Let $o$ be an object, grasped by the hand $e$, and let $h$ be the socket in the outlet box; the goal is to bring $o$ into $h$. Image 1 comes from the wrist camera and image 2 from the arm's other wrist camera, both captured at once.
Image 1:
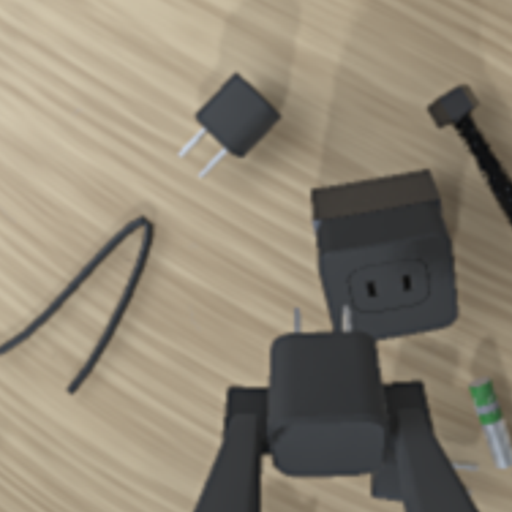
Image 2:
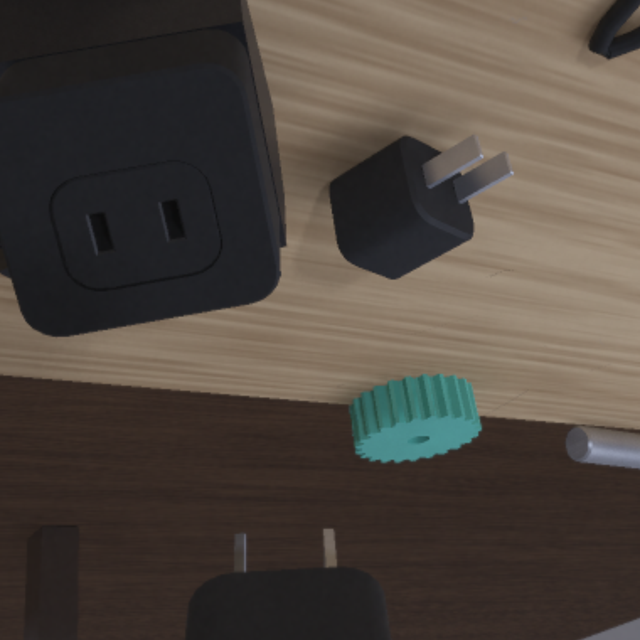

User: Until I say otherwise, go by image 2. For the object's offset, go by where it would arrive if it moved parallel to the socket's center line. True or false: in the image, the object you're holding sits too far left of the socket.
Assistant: False
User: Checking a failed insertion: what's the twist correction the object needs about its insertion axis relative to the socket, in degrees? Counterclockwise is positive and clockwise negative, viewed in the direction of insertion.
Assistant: 9.5°
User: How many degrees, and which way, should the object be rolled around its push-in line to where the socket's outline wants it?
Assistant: 9.5° counterclockwise.
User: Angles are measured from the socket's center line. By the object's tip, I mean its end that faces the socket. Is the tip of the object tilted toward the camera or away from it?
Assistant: away
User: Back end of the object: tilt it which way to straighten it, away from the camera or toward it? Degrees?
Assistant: Away from the camera, 2.1°
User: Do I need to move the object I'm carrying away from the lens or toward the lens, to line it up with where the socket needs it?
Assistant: I need to move it toward the lens.
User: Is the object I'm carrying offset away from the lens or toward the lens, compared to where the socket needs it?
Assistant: It's offset away from the lens.
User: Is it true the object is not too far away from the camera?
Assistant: No
